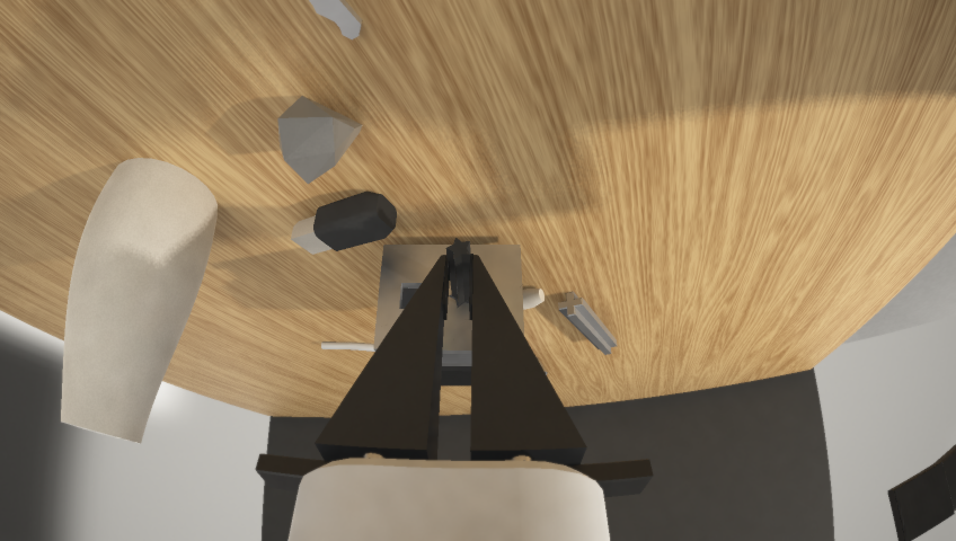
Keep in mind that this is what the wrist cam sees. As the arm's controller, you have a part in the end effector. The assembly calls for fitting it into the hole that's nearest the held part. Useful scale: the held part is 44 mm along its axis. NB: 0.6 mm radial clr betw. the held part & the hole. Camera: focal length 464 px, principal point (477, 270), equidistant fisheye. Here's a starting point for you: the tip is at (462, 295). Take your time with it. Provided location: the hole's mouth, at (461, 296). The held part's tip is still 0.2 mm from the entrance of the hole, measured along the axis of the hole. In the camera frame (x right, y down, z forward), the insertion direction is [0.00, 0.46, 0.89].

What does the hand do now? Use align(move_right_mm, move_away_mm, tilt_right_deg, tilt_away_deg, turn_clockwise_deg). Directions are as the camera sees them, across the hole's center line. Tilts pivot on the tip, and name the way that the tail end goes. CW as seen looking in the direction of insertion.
align(-0.4, 0.0, 0, 0, 0)
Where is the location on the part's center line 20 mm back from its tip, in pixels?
(461, 276)
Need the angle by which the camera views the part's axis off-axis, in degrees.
24
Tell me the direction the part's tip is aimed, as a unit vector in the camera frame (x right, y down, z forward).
[0.00, 0.46, 0.89]
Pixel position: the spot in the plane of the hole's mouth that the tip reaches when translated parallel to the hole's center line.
(462, 296)
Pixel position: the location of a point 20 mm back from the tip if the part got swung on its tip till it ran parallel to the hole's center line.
(461, 276)
